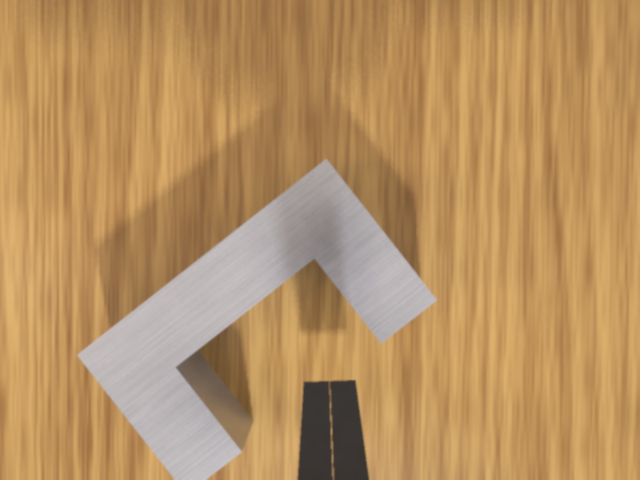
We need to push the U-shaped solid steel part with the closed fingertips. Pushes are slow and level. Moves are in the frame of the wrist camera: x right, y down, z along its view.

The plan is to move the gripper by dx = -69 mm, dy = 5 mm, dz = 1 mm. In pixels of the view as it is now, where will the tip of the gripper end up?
[84, 414]

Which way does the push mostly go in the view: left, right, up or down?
left

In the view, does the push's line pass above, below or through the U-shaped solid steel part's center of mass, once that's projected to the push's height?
Below it

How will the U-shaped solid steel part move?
It slides, and turns clockwise by about 40° (seen from above).

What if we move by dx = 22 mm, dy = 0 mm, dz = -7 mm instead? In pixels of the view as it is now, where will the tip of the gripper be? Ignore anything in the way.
[413, 406]

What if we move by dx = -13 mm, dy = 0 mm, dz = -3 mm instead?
[283, 400]
